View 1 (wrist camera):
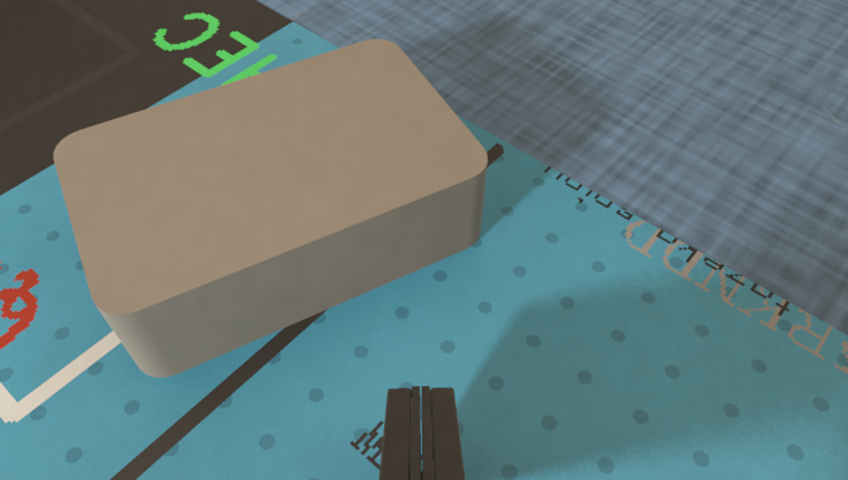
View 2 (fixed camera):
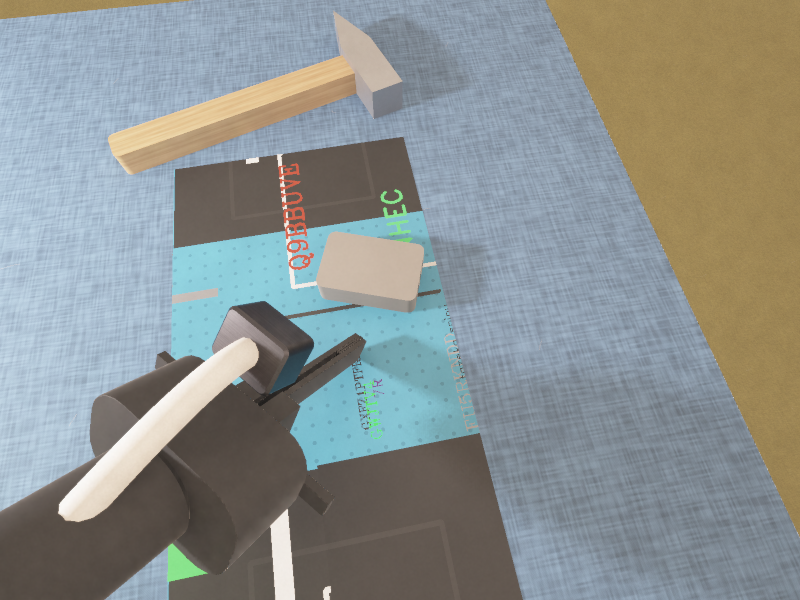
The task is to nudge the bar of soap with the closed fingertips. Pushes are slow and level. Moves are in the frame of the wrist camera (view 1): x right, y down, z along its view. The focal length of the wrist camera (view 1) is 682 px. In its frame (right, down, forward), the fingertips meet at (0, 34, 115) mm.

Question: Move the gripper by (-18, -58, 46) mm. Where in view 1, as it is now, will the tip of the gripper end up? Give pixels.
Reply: (345, 139)

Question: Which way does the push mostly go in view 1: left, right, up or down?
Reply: up

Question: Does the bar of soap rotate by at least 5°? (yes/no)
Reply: yes

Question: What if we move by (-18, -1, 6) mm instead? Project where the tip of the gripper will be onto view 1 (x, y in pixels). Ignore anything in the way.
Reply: (318, 425)
